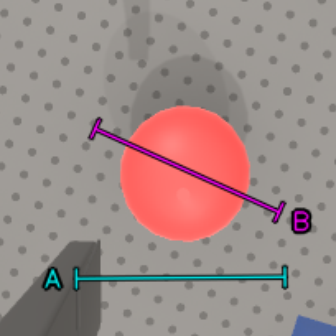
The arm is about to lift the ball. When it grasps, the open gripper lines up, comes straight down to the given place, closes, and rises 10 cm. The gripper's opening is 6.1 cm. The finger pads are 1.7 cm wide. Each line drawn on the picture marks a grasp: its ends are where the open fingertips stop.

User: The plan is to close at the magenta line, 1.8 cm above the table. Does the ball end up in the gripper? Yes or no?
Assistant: Yes
